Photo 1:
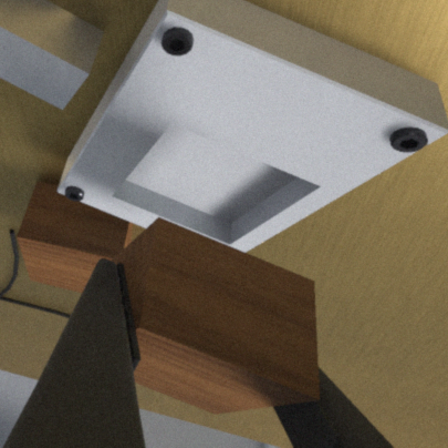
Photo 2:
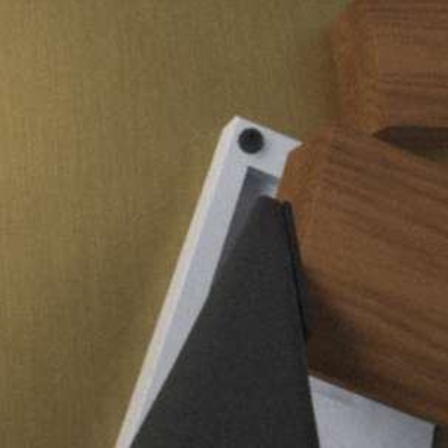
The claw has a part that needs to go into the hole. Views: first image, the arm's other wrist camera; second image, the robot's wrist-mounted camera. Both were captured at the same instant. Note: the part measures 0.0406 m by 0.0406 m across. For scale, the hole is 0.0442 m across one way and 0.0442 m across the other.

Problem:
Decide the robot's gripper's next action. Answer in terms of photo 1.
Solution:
It's lined up and straight, so guide it straight in.
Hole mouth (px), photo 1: [204, 192]
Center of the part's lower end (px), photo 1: [194, 274]
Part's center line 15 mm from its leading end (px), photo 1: [188, 330]
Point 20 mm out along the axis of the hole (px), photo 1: [197, 250]
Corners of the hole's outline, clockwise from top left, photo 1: [171, 124], [321, 186], [229, 244], [111, 196]
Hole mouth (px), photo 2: [304, 282]
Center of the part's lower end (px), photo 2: [351, 278]
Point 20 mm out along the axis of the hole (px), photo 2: [336, 279]
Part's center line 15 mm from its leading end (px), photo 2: [385, 275]
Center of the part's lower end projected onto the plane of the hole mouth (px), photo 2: [305, 282]
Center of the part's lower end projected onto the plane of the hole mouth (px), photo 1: [203, 191]
